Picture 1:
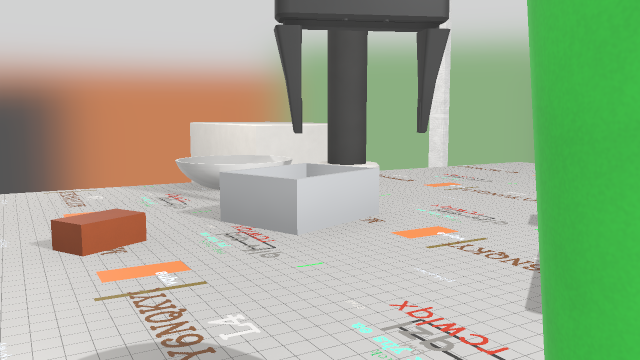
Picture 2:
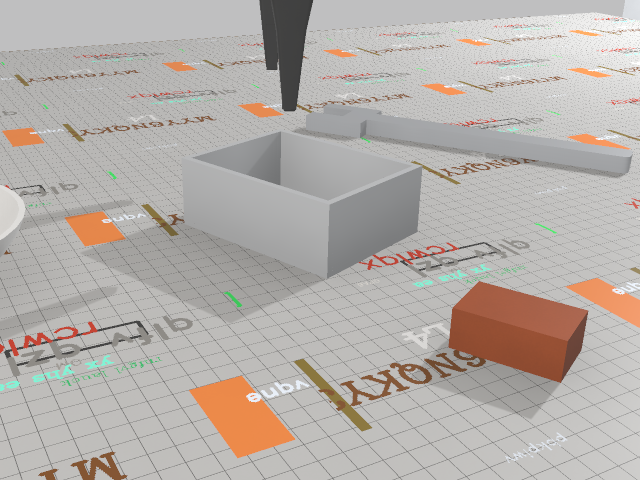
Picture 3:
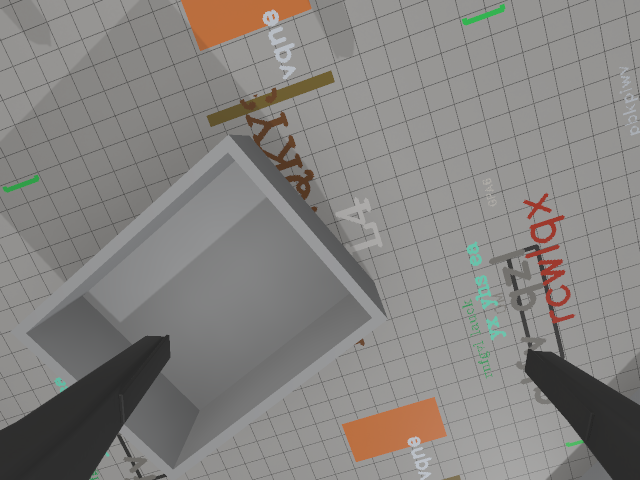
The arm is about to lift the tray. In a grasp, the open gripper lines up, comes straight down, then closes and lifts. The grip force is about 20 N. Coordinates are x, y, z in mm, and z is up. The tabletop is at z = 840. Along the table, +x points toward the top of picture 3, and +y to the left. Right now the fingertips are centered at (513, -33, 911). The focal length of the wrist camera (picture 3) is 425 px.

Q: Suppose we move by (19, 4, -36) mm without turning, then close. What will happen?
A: It's held firmly, and lifts cleanly.

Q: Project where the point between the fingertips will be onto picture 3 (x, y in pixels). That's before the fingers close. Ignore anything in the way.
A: (332, 254)

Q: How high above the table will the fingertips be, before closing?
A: 35 mm

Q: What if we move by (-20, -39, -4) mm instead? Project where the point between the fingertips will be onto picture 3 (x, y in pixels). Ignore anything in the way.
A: (473, 405)

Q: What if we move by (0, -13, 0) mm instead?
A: (395, 353)
